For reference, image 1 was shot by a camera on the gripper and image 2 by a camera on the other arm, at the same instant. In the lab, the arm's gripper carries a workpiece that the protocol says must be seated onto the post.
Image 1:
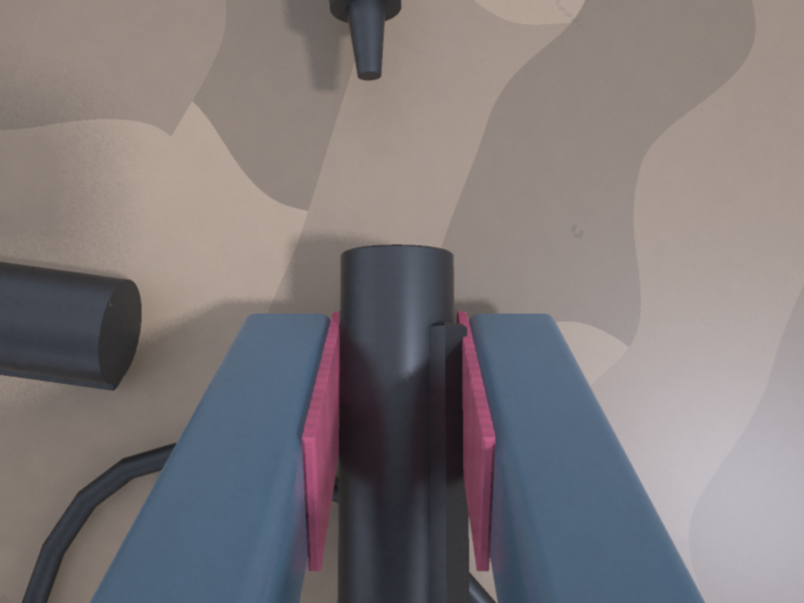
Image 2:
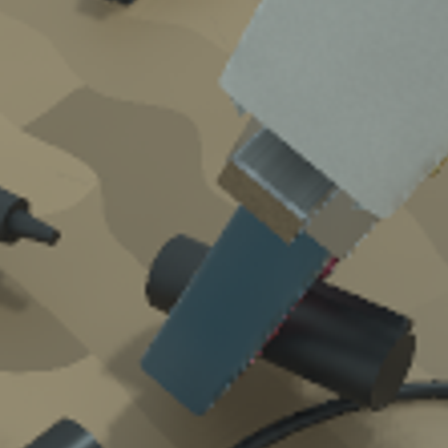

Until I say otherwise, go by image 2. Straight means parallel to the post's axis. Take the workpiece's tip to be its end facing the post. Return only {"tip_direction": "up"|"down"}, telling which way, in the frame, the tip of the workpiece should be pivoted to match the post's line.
{"tip_direction": "down"}

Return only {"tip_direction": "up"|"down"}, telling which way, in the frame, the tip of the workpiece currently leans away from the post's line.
{"tip_direction": "up"}

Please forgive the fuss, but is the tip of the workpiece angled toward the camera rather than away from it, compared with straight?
No

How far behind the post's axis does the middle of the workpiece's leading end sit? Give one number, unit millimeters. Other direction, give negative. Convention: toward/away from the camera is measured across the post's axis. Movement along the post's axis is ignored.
0.8
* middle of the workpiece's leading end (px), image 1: [397, 254]
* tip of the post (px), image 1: [369, 76]
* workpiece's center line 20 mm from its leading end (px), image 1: [397, 400]
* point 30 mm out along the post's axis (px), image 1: [381, 286]
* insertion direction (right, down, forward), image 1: [-0.06, -0.99, 0.08]
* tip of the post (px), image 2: [55, 238]
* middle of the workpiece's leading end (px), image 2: [168, 270]
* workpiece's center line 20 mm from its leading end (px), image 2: [254, 309]
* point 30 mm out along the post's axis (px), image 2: [179, 290]
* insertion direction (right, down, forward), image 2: [-0.80, -0.37, 0.46]
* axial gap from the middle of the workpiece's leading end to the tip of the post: 25.8 mm
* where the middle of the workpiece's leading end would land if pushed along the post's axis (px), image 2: [61, 227]
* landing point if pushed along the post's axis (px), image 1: [386, 72]

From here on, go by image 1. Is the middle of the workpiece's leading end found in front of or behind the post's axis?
in front

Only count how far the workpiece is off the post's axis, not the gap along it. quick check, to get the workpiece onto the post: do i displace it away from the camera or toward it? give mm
away from the camera, 1.1 mm
